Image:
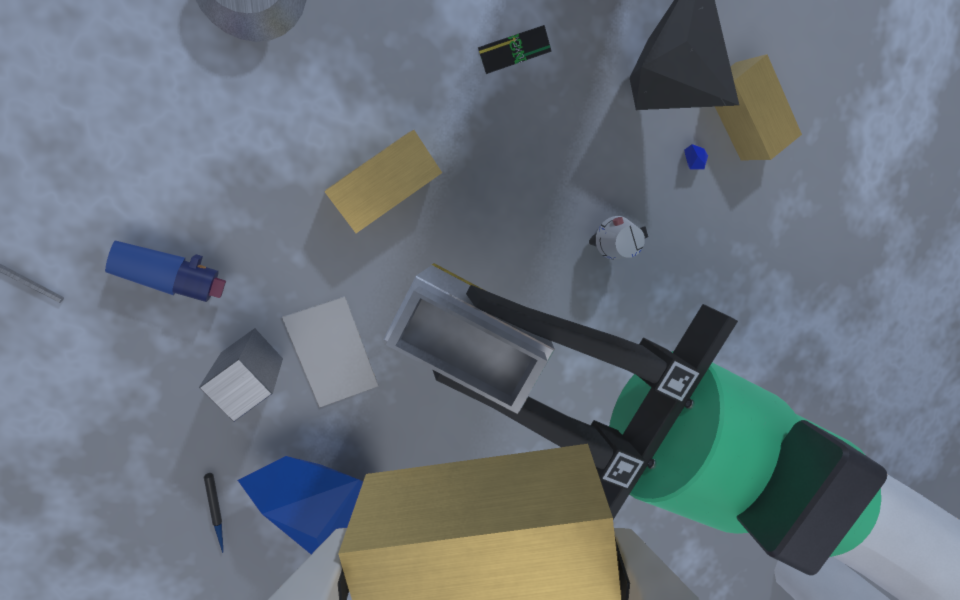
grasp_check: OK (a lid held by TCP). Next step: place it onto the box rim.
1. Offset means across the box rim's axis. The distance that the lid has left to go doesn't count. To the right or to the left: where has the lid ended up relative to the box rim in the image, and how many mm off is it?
To the right, 12.4 mm
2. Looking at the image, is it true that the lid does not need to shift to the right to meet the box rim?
Yes
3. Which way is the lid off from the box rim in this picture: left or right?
right
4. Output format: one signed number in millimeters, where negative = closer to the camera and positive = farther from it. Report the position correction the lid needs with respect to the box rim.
-28.4
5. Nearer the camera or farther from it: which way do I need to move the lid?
Nearer the camera.
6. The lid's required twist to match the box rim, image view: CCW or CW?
CW
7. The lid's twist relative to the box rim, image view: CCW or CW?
CCW
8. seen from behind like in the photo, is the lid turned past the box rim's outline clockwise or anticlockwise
anticlockwise
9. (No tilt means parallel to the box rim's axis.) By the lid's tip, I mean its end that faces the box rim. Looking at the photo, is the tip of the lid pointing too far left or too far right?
It's pointing too far left.
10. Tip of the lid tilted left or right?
Left
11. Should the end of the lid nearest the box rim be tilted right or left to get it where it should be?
right
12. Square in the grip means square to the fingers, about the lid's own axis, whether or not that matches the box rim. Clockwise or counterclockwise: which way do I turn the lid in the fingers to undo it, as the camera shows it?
clockwise
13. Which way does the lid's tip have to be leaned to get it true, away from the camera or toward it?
Away
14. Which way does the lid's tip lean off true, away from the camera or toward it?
Toward
